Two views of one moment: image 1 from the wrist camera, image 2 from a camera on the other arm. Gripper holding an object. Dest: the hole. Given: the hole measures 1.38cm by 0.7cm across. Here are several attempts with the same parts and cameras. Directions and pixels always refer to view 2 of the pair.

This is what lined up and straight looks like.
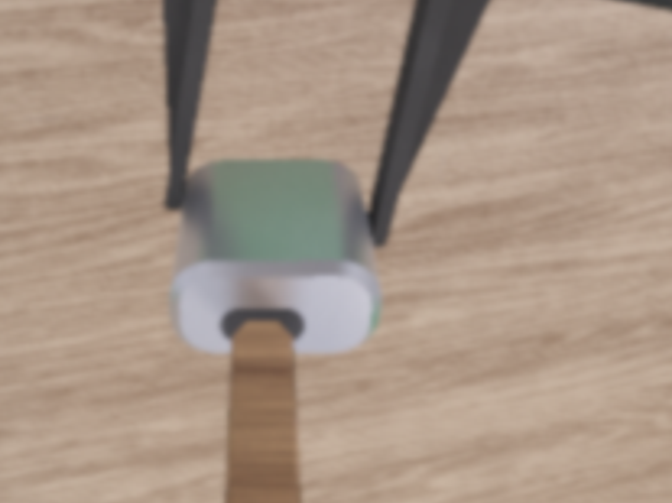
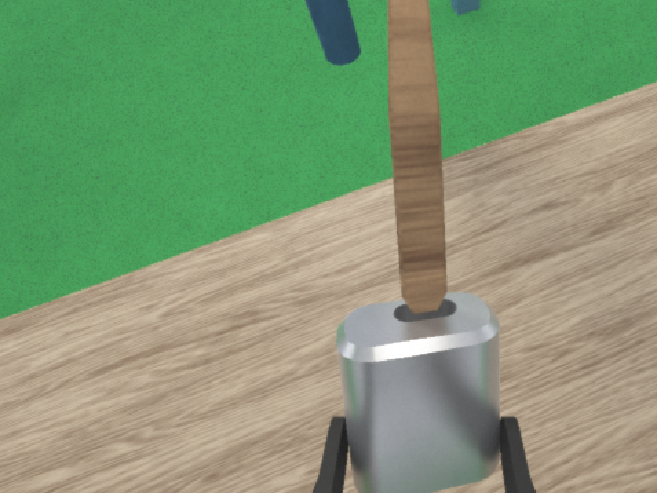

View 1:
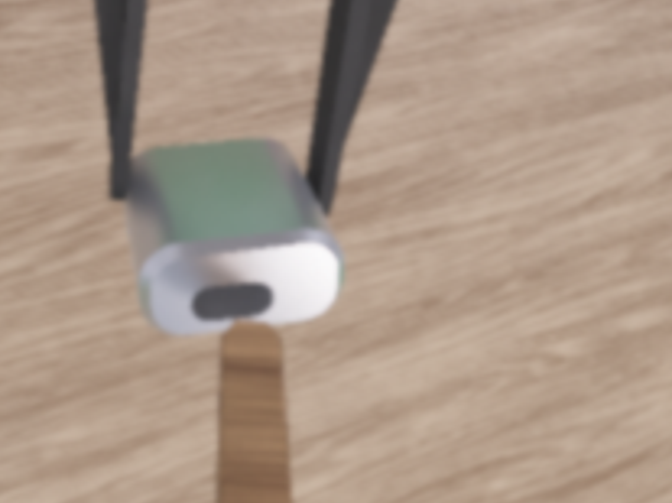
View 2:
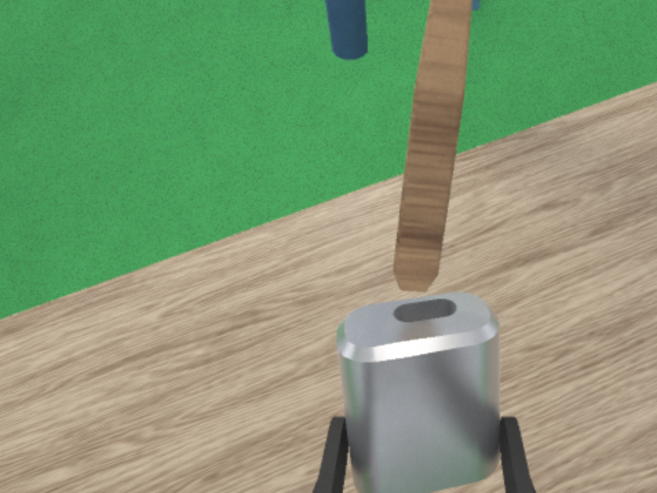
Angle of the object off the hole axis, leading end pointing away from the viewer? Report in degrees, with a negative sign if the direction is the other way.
-2

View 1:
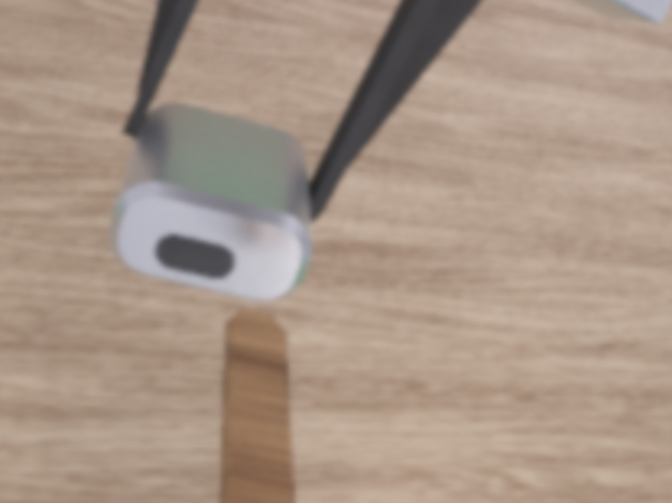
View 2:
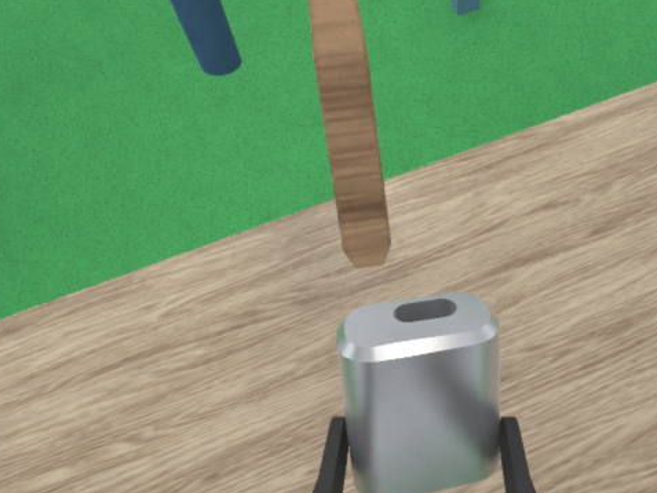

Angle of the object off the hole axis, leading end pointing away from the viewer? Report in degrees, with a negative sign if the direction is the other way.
-3

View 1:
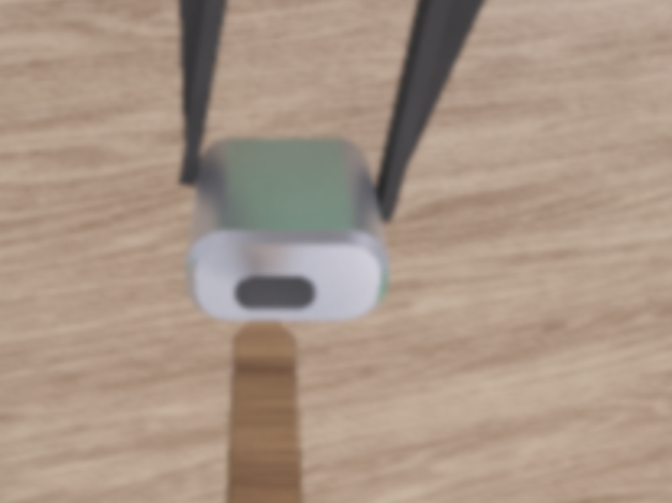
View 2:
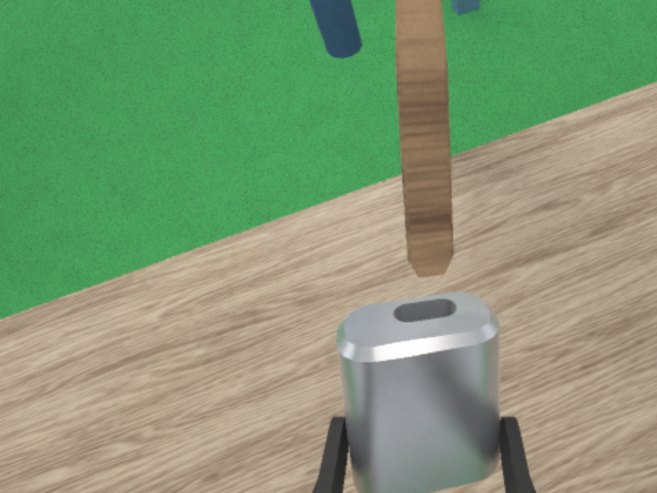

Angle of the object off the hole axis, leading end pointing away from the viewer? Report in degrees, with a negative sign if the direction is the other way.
0

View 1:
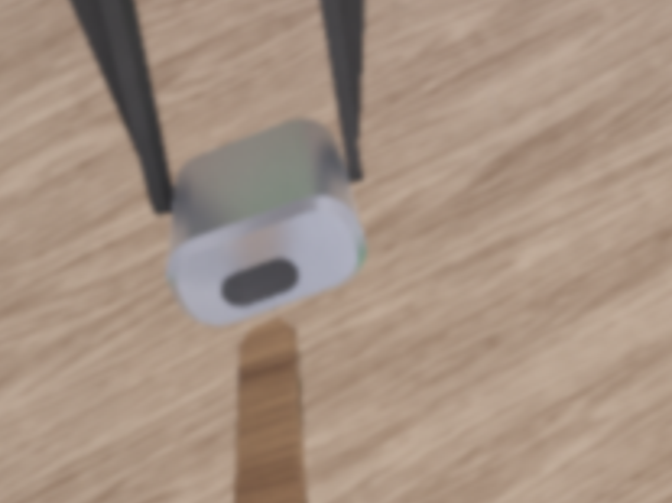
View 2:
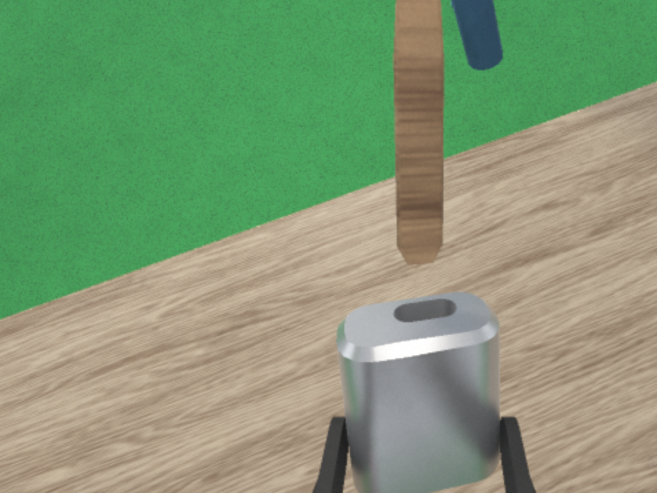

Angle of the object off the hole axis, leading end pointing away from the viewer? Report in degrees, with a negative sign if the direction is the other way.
-3
